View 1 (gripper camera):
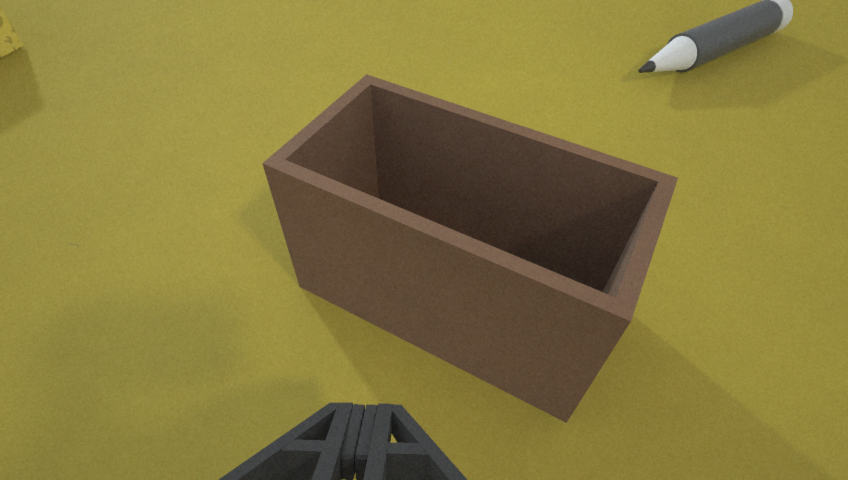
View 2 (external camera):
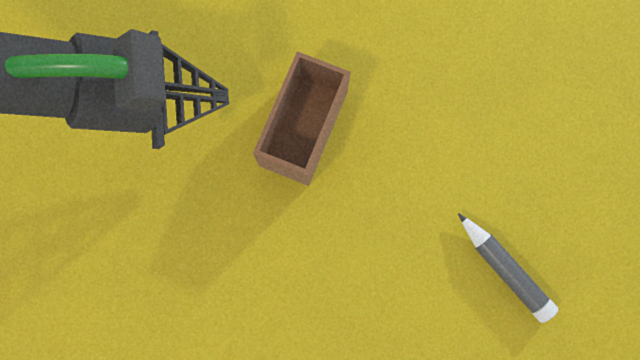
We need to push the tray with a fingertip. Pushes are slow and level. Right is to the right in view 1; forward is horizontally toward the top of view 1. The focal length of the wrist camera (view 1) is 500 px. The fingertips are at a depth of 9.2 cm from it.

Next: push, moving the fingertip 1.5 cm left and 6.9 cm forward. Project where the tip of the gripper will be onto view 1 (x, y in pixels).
(330, 162)

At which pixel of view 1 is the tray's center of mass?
(460, 248)

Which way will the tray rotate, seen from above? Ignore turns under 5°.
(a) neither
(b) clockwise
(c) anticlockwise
b

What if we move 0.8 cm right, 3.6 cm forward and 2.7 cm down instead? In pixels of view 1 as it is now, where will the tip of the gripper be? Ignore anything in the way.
(410, 320)

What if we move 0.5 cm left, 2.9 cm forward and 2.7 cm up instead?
(337, 199)

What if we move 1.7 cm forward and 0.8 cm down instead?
(374, 352)

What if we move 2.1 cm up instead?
(355, 361)

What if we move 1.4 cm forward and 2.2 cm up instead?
(362, 279)
